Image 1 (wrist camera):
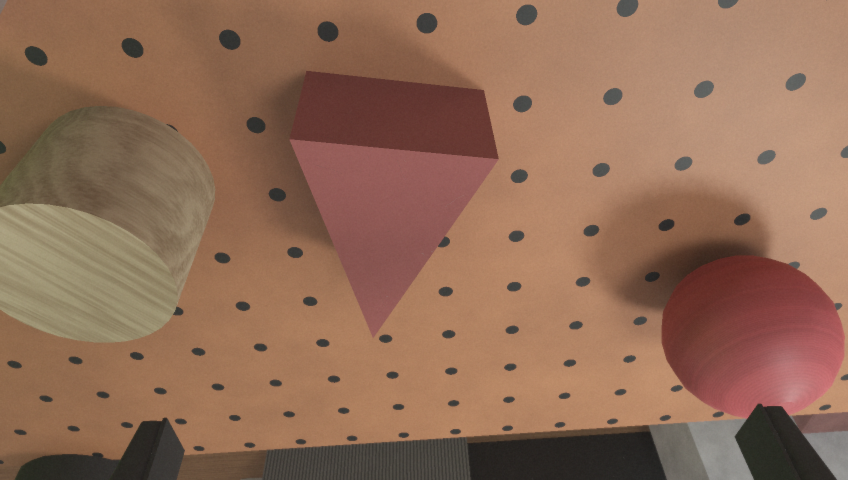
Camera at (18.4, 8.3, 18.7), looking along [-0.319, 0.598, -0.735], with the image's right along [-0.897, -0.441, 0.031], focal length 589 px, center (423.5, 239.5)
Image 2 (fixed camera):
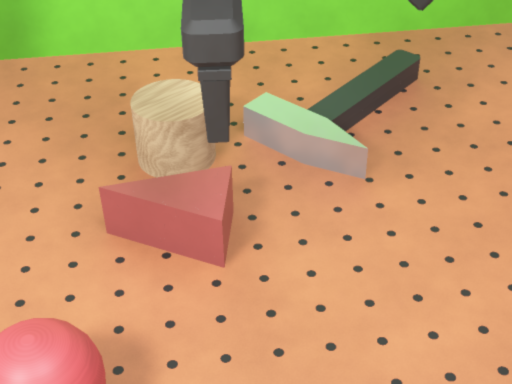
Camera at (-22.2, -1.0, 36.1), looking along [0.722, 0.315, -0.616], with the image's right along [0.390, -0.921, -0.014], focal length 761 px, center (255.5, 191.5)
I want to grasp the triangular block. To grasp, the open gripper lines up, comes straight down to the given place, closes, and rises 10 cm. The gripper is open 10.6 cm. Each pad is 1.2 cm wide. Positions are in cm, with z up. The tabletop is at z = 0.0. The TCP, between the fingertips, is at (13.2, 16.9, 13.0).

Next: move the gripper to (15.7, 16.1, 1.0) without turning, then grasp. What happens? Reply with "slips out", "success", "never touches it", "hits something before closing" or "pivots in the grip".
never touches it

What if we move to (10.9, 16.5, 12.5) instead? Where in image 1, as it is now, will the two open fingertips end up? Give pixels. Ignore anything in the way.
(307, 425) and (831, 412)

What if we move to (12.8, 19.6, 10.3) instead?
(202, 389) and (626, 380)
